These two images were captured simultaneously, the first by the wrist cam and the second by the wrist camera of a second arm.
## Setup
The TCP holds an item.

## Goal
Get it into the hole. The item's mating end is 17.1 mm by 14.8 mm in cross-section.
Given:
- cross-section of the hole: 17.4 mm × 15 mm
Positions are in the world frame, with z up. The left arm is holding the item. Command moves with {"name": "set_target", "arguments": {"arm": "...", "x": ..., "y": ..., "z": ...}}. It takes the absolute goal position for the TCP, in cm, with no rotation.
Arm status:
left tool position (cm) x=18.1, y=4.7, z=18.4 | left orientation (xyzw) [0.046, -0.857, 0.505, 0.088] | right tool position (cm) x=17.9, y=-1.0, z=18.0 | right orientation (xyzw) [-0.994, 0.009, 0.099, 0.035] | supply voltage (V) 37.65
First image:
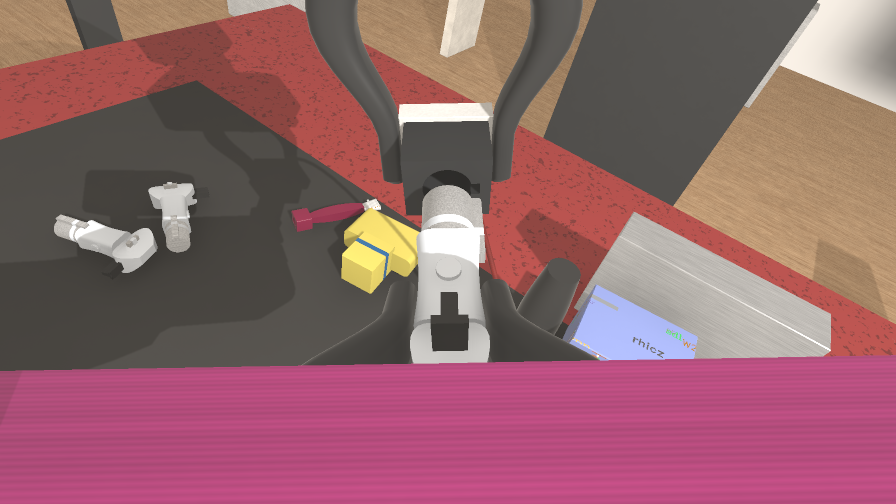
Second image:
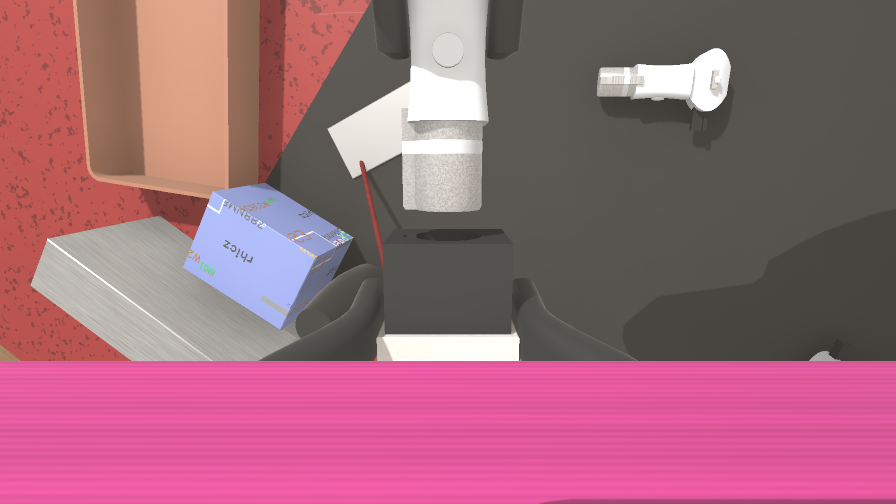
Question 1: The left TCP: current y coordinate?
4.7 cm
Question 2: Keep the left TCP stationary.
{"name": "set_target", "arguments": {"arm": "left", "x": 18.1, "y": 4.7, "z": 18.4}}
